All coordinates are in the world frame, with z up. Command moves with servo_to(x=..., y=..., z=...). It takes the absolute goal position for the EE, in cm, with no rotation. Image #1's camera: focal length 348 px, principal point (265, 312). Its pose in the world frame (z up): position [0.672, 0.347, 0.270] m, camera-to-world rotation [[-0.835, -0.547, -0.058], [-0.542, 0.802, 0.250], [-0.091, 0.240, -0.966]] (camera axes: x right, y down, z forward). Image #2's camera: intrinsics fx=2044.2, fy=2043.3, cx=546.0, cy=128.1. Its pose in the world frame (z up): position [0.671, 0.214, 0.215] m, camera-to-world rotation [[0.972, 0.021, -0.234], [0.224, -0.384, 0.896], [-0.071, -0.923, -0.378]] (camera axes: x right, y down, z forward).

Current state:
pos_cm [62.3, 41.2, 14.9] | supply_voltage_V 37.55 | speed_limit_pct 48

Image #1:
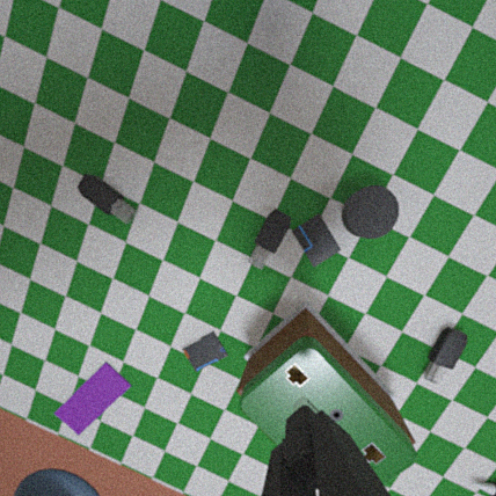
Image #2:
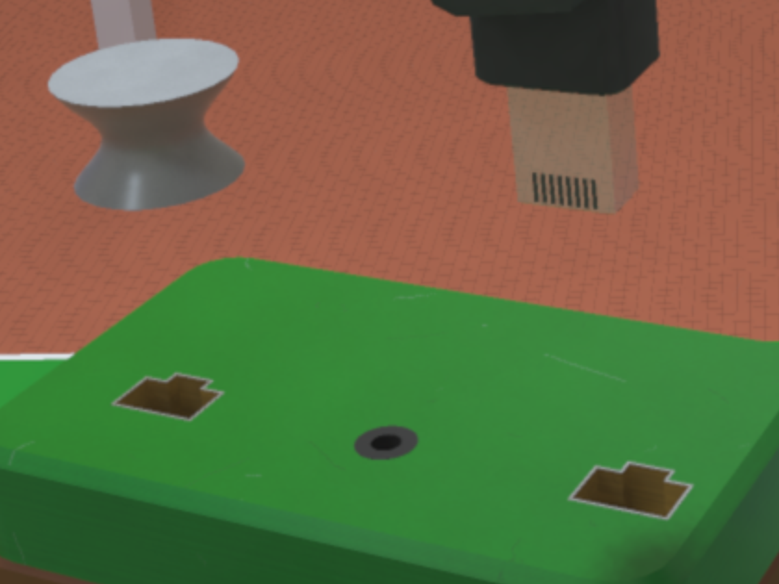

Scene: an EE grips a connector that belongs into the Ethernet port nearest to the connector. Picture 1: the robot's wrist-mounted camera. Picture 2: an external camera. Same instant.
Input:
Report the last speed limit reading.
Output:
48%
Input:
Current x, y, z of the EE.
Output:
[62.3, 41.2, 14.9]
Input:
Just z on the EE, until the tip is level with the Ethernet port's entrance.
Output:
servo_to(x=62.3, y=41.2, z=10.9)
